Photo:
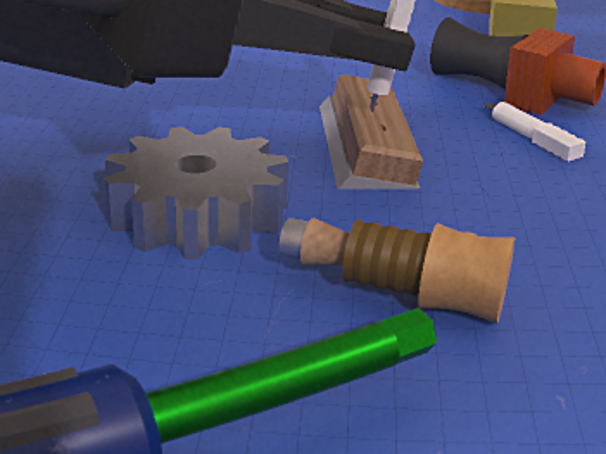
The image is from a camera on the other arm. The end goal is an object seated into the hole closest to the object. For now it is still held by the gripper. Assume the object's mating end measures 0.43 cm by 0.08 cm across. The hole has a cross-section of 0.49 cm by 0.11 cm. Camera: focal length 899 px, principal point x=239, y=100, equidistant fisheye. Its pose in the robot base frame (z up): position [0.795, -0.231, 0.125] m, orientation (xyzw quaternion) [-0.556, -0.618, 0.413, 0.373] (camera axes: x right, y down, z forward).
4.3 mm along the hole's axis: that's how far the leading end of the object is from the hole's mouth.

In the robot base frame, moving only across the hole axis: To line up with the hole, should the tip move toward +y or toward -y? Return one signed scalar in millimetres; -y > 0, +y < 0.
-4.9
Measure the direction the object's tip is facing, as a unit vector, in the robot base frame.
[0.04, -0.21, -0.98]
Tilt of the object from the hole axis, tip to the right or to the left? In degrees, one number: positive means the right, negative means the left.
-1
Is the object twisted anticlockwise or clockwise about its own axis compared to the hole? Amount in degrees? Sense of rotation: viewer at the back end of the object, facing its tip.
Unclear from this view: probably between 9 degrees clockwise and 48 degrees anticlockwise. I'd look again from closer, or from another side.
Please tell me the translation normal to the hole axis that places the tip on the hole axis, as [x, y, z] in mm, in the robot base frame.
[1.3, 4.9, -0.9]
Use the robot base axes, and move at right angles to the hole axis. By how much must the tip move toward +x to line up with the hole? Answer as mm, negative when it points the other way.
1.3
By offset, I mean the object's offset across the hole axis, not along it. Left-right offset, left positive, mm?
5.1 mm
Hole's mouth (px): x=383, y=127
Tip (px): x=371, y=110
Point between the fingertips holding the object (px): x=403, y=42
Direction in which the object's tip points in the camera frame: [-0.21, 0.91, 0.36]
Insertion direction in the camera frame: [-0.19, 0.91, 0.37]
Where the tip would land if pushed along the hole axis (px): x=368, y=122
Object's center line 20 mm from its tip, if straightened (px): x=387, y=50
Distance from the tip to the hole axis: 5.1 mm
